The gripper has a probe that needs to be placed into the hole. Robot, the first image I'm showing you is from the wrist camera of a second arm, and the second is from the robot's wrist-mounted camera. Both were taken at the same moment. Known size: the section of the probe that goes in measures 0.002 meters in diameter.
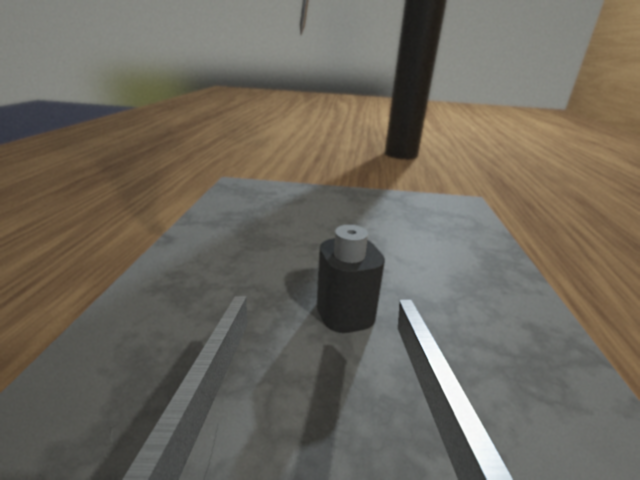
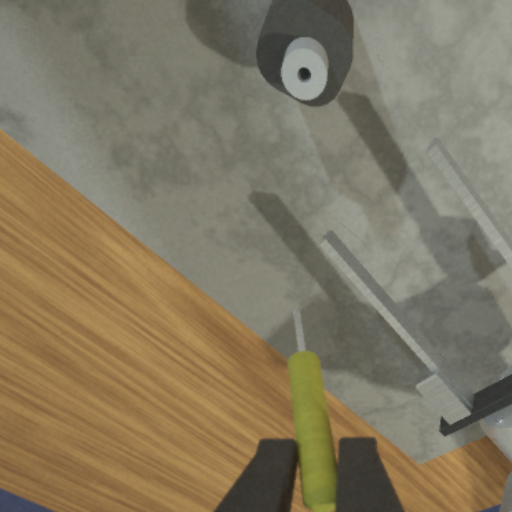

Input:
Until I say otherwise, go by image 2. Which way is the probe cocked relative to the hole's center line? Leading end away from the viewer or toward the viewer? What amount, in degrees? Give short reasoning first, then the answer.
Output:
If it were straight, the probe would be seen about 39° from end-on
It's seen about 36° from end-on
Its tail end leans 39 - 36 = 3° toward the viewer, so its leading end points away from the viewer
Final answer: away, 3°

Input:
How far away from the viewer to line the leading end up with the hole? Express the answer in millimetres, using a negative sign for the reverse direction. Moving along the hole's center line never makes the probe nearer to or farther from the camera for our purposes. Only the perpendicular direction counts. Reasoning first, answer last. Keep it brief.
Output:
Image 2: leading end at x=295, y=306, hole at x=304, y=75
Image 1: leading end at x=300, y=36, hole at x=351, y=232
Let g be the gap along the axis, d the offset away from image 2's camera, and s the offset to the right in image 2
s ≈ 7.9 mm
In image 2 it looks 59.8 mm out along the axis: 0.3 g + 0.95 d - 0.05 s = 59.8
In image 1 it looks 61.9 mm out along the axis: 0.89 g - 0.3 d - 0.35 s = 61.9
Solving: g = 85.0 mm, d = 36.5 mm
Final answer: -36.5

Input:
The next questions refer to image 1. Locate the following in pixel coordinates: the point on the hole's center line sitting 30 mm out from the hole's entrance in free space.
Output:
x=357, y=175

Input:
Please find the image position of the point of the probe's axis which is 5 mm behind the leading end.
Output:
x=303, y=18

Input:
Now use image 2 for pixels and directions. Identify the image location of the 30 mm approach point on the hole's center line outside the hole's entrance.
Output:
x=298, y=107

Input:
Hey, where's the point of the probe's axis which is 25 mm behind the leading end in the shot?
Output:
x=303, y=359

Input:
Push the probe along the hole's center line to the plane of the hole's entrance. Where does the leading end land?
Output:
x=310, y=177

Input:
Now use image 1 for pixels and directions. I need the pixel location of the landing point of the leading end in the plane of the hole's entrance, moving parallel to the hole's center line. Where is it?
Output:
x=297, y=257
